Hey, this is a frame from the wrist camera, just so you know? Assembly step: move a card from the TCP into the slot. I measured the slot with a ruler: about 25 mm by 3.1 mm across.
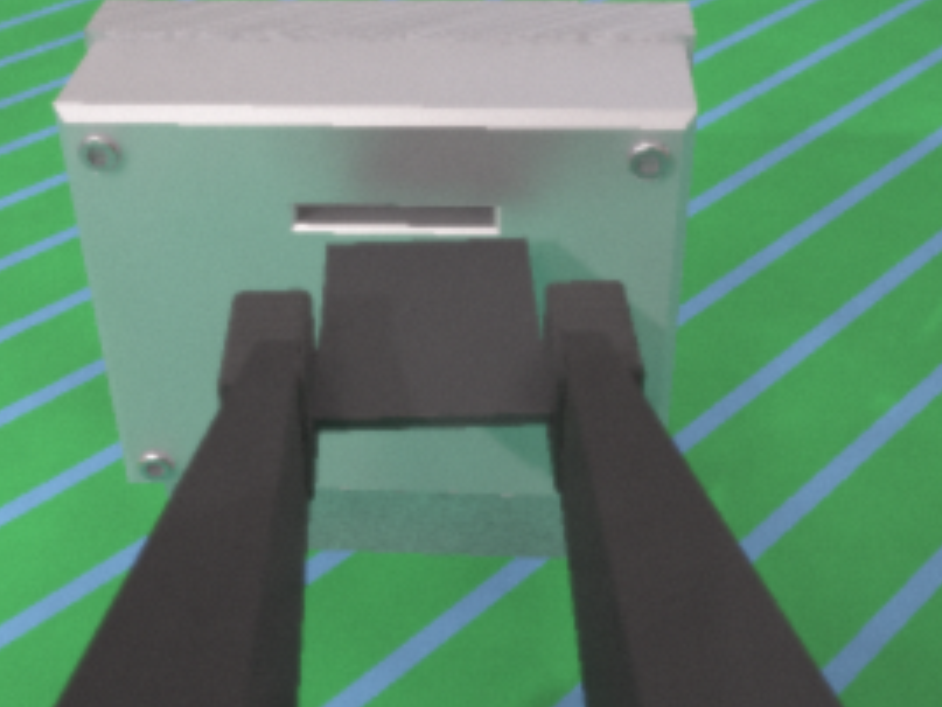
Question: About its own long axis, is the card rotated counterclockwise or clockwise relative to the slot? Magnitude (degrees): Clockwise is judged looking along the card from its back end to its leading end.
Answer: 0°

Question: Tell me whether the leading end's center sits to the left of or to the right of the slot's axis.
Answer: Right

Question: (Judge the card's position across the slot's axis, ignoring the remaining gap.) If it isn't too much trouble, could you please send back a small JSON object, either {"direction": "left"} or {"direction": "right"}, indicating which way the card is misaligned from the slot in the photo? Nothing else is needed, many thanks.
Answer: {"direction": "right"}

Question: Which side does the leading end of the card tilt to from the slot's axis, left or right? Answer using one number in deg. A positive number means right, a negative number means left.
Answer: -5

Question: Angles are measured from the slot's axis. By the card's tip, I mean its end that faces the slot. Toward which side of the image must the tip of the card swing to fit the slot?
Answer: Right

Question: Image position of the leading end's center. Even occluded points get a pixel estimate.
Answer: (426, 246)

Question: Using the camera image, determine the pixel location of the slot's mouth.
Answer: (394, 218)

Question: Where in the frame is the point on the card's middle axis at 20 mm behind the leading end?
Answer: (430, 348)

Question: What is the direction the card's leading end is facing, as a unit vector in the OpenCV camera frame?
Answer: [-0.02, -0.55, 0.84]

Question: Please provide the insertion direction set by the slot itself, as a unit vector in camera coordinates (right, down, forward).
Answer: [0.07, -0.54, 0.84]

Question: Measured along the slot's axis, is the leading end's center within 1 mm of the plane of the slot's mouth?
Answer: No

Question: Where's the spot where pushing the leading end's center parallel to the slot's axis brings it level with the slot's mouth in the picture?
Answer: (430, 221)

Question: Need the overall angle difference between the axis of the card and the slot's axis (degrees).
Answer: 5
